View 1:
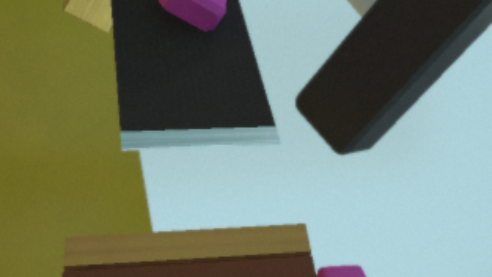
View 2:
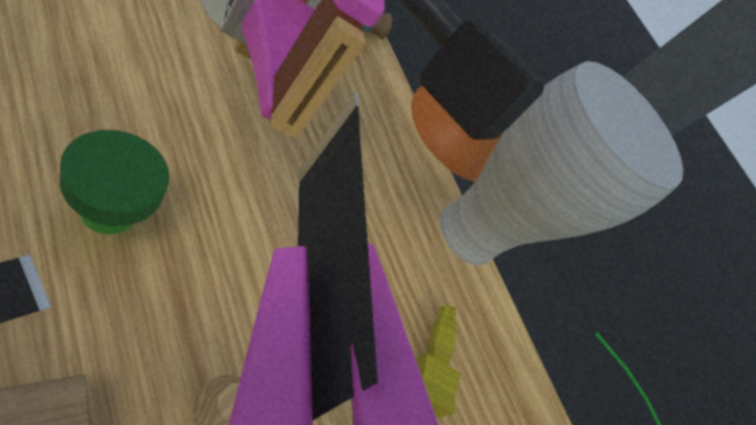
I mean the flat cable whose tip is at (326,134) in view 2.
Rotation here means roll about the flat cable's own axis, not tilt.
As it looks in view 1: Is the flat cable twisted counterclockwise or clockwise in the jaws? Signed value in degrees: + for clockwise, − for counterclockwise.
-30

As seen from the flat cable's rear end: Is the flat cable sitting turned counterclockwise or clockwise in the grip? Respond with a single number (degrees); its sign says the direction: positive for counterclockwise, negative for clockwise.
-30

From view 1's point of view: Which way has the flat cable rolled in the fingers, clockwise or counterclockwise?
counterclockwise
